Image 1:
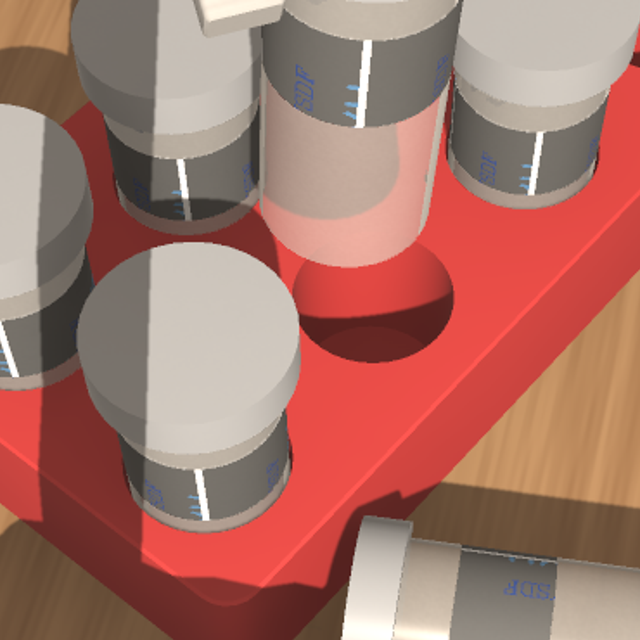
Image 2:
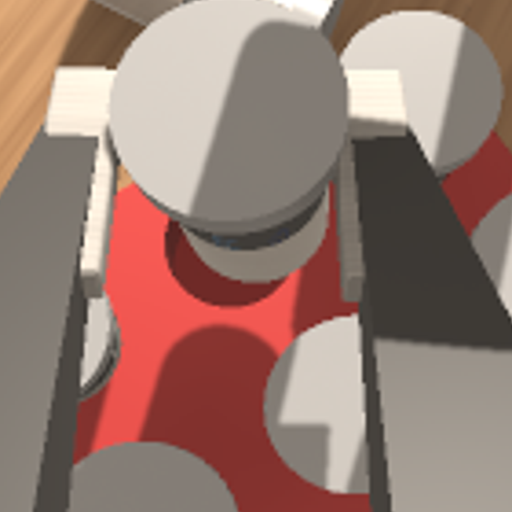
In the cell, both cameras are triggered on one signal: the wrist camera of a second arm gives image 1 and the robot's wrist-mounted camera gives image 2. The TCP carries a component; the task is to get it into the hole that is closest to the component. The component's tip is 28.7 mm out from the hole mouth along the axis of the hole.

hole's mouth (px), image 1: (372, 295)
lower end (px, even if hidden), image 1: (344, 202)
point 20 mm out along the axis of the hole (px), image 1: (374, 224)
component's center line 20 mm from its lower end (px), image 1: (351, 117)
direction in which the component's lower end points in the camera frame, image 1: [-0.05, 0.44, 0.90]
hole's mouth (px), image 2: (230, 243)
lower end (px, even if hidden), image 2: (256, 214)
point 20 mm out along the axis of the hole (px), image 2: (228, 225)
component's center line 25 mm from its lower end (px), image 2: (248, 182)
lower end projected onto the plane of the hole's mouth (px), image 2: (256, 240)
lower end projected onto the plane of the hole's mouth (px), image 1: (344, 306)
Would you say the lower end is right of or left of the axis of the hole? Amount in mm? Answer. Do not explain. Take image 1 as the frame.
5 mm left
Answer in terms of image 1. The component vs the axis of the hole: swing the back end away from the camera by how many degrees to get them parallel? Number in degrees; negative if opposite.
0
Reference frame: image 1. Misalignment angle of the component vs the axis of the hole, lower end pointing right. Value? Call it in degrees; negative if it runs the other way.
-4
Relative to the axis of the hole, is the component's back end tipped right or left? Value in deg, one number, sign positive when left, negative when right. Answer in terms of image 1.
-4
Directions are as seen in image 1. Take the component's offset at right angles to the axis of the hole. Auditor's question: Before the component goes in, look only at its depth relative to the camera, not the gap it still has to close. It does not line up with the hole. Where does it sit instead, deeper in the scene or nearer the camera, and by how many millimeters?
Nearer the camera, 2 mm
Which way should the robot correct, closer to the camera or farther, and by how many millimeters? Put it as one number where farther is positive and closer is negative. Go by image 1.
+2 mm
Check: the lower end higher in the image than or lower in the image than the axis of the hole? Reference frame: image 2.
higher
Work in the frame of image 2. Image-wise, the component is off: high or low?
High
